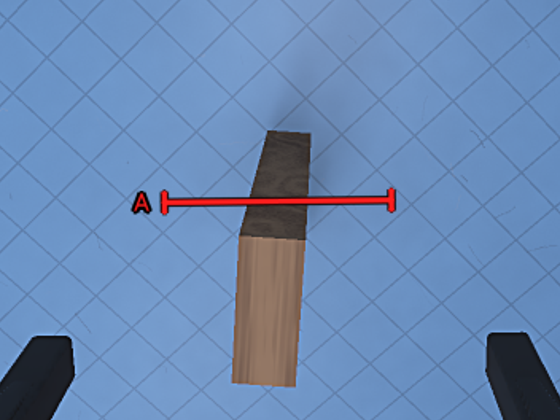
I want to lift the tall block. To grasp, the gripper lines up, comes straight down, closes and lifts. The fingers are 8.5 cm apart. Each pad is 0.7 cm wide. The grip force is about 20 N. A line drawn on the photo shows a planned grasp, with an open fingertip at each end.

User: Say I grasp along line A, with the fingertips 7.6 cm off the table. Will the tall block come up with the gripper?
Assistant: Yes
